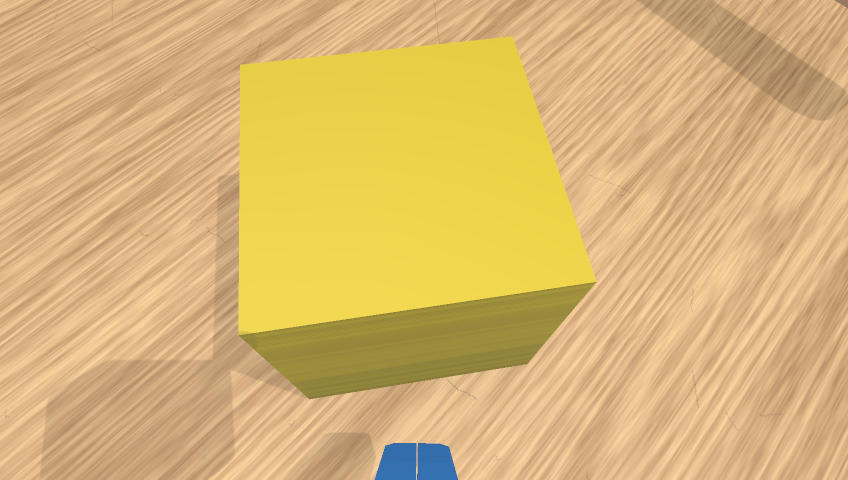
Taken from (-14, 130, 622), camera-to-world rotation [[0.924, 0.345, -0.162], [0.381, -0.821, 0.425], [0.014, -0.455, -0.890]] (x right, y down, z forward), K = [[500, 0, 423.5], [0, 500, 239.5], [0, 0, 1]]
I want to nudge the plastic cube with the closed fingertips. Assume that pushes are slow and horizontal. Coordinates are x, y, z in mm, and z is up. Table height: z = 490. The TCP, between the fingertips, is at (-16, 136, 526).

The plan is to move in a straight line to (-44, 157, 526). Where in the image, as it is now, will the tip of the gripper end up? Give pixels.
(331, 294)

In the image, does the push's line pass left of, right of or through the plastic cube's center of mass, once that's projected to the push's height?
Left of it

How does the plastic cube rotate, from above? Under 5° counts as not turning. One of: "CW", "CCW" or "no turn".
CW

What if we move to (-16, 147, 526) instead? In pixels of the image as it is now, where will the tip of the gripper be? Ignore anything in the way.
(440, 393)
